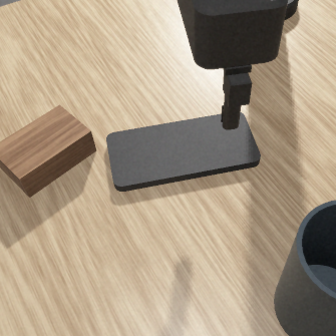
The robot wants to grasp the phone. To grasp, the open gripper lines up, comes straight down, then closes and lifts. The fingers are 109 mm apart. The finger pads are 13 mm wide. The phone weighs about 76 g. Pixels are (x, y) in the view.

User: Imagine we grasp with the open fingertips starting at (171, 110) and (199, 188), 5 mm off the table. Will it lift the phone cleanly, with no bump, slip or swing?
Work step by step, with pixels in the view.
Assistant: Way in: clear.
The fingers overlap it by 4 mm from their tips.
Width at the pads: 71 mm
Once gripped, the pads press on it head-on.
Weight: about 76 g
Center of mass: (182, 149), 3 mm horizontally from the middle of where it's gripped
The pads can hold that.
Answer: Yes
